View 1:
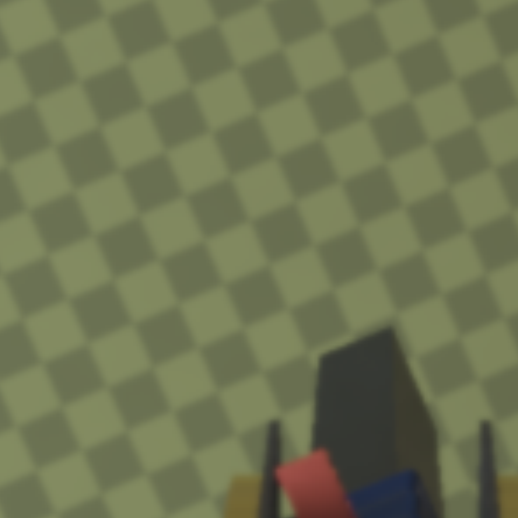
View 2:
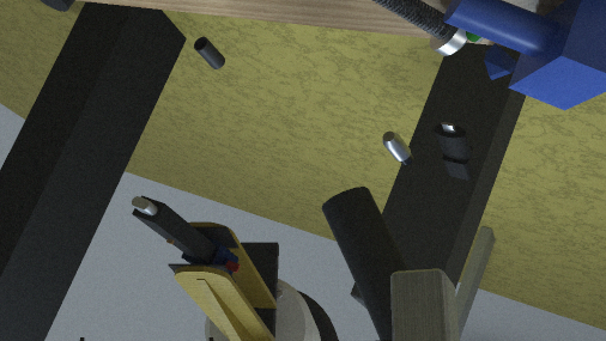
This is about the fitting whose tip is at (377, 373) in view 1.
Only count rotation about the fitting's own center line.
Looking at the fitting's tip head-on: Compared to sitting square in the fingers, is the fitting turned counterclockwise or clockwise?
Clockwise

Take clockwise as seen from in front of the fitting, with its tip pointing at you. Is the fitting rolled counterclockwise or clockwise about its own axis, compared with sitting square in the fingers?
Clockwise
